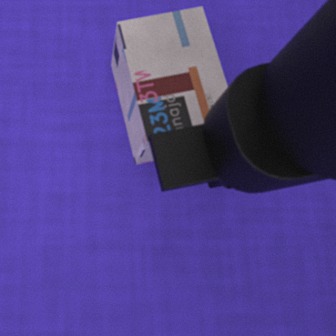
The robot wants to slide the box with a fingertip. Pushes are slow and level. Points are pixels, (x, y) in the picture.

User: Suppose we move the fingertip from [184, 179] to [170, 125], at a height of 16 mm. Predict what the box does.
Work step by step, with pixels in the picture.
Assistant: In the picture, it goes mostly up.
The center of mass is at [166, 90]. Projected to the push's height, it's at [164, 95].
The push's line passes through the center of mass.
Pushing up, through the center of mass, slides it with almost no turn.
Answer: It slides along with almost no turn.
